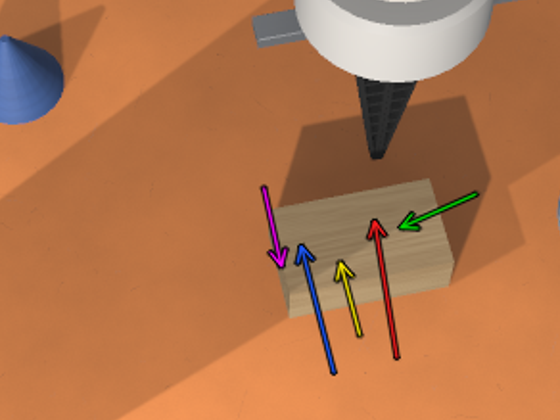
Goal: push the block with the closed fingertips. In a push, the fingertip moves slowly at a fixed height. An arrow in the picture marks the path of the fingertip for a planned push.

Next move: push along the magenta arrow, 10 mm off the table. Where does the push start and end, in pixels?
From [263, 187] to [281, 265]

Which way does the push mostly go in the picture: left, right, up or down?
down

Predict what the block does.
It slides, and turns counterclockwise by about 25° (seen from above).
